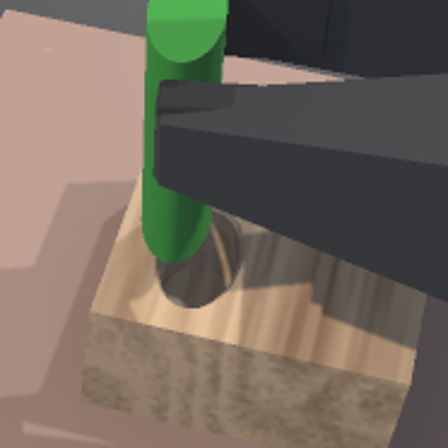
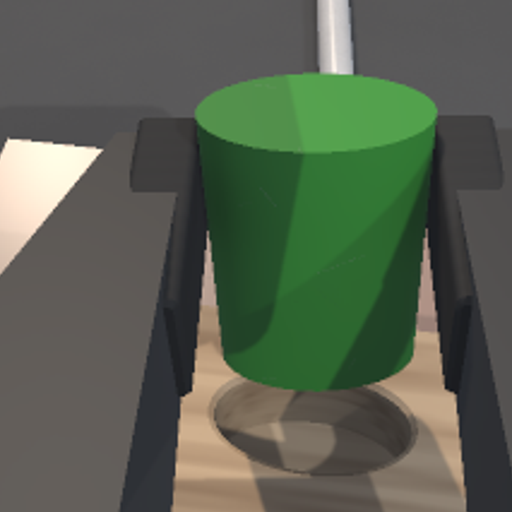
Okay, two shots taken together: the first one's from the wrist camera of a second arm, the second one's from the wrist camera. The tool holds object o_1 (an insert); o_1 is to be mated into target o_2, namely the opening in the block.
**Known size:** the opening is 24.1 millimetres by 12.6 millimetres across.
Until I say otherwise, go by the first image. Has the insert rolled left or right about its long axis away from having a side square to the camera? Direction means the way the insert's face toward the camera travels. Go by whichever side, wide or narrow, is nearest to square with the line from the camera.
Left
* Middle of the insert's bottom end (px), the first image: (177, 213)
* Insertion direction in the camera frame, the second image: [-0.03, 0.69, 0.72]
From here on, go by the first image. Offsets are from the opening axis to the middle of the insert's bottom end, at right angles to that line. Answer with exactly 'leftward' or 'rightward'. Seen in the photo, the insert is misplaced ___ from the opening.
leftward
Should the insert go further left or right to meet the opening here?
right
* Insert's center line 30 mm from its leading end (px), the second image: (316, 169)
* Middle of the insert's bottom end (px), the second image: (318, 350)
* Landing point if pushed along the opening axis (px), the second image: (316, 383)
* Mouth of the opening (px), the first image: (200, 255)
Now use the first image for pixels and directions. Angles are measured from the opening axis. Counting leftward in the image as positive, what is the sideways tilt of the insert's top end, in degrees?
5°
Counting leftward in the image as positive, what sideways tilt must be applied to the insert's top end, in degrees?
-5°
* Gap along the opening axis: 8 mm
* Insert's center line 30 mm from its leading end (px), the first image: (184, 56)
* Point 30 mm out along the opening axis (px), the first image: (227, 104)
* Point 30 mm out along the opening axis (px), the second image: (320, 275)
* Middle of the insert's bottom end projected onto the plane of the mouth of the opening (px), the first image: (171, 249)
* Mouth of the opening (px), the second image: (312, 419)
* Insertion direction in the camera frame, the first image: [-0.04, 0.59, 0.81]
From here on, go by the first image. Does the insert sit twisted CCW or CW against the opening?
It sits twisted 7° CCW.
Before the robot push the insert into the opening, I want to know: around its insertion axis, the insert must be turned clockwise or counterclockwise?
Clockwise
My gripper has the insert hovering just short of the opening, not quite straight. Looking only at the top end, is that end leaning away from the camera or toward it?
Toward the camera.
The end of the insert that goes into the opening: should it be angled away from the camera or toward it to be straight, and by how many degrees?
Toward the camera, 2°
